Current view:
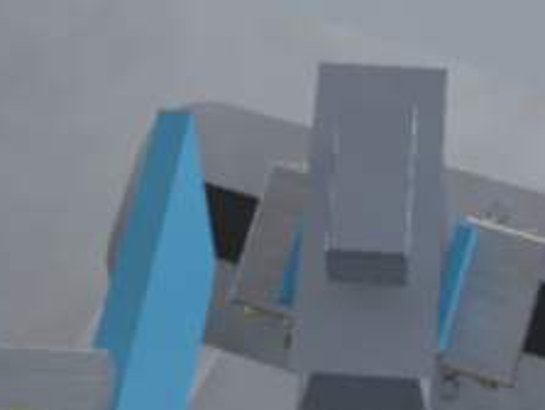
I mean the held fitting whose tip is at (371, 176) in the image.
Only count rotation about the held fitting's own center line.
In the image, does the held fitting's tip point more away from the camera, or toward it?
toward
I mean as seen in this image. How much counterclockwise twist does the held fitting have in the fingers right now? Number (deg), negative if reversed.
+14
